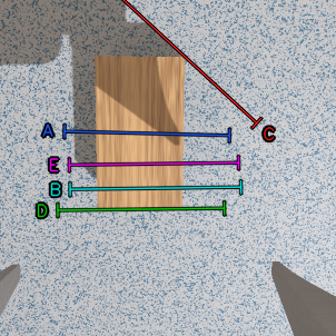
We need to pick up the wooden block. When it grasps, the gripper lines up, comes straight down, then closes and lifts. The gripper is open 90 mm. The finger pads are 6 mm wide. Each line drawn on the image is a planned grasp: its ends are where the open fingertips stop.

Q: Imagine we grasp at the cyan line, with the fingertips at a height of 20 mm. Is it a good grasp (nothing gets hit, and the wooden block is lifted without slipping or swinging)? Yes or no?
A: Yes
